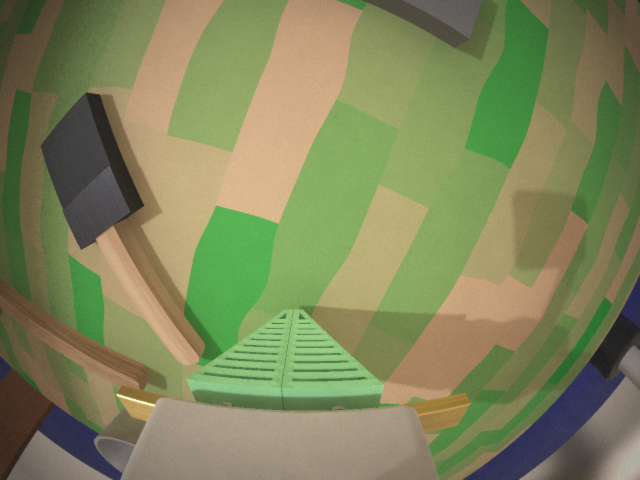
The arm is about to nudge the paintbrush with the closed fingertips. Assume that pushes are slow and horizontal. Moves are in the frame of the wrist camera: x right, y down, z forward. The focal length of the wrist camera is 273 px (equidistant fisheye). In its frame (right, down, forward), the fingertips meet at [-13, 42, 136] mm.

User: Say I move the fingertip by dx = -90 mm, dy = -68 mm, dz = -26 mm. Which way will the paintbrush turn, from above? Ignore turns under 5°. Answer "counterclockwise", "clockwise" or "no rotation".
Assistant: counterclockwise

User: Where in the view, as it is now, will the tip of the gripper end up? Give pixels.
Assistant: [115, 189]

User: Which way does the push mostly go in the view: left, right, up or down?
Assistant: left

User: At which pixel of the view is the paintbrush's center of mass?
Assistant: [105, 219]

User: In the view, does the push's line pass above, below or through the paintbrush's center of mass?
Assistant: Above it
